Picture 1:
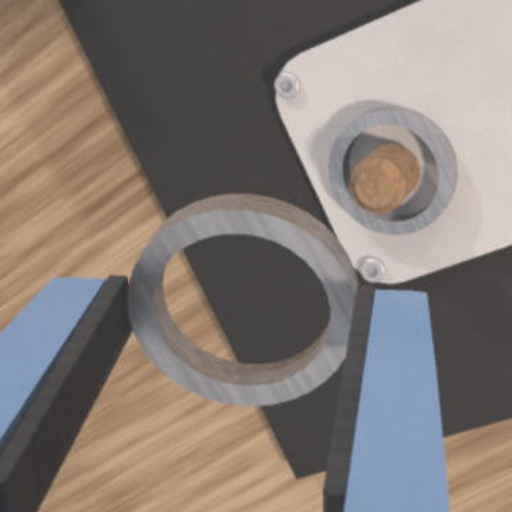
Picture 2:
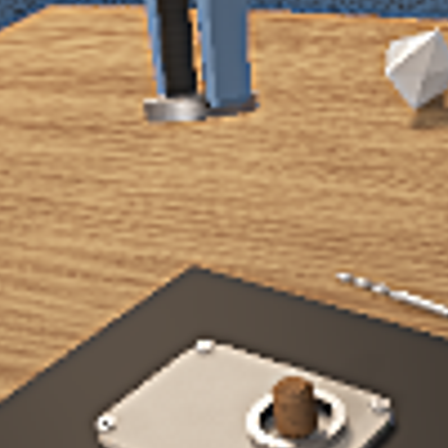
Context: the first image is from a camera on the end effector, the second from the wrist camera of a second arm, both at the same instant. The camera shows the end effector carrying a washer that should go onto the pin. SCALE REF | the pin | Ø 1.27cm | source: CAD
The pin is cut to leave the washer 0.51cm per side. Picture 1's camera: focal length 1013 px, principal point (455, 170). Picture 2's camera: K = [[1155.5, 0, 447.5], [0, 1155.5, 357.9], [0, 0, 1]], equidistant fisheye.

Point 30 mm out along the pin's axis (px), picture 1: (326, 234)
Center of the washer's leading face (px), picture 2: (202, 114)
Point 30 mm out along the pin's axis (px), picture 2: (279, 295)
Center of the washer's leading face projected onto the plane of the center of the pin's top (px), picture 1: (416, 140)
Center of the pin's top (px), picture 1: (374, 188)
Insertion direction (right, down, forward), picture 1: [0.23, -0.27, 0.94]

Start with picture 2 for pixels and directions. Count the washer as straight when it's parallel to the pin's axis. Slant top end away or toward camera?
toward
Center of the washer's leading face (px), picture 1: (249, 292)

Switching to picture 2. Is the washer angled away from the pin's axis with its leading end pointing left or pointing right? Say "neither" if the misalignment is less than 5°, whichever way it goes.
neither

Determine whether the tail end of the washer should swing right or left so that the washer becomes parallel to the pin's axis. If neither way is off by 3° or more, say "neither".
neither
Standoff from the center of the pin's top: 84 mm

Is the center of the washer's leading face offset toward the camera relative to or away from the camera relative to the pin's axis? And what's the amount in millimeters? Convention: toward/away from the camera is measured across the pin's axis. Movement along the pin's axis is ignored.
Away, 4 mm

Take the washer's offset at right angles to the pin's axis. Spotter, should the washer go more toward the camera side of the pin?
Yes
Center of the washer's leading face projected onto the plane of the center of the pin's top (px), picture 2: (242, 383)
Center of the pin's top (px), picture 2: (291, 384)
